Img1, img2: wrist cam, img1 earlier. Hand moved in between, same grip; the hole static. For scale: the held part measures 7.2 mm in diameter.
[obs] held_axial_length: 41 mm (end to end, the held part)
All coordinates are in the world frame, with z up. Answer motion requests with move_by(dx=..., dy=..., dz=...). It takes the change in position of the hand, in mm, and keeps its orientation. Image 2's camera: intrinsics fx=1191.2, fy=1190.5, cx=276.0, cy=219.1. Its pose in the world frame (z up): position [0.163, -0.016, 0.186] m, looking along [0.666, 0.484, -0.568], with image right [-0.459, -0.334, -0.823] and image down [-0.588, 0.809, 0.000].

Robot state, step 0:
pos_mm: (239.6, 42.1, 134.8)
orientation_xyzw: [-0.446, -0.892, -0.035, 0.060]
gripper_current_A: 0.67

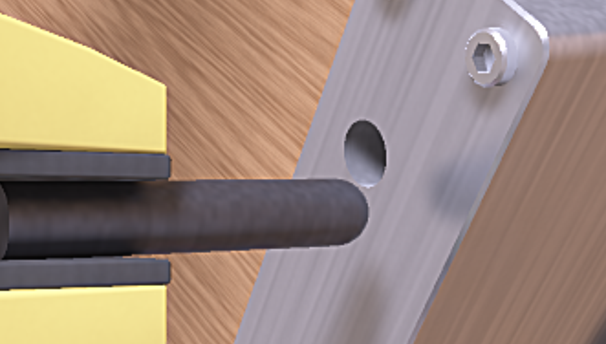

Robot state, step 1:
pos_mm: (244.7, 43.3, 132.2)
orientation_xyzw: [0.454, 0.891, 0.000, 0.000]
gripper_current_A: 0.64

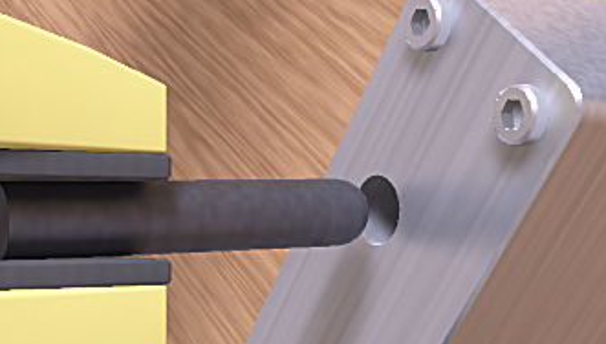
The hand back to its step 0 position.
move_by(dx=-5.1, dy=-1.2, dz=2.6)
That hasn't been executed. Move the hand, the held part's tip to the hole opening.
move_by(dx=0.6, dy=0.2, dz=-2.6)
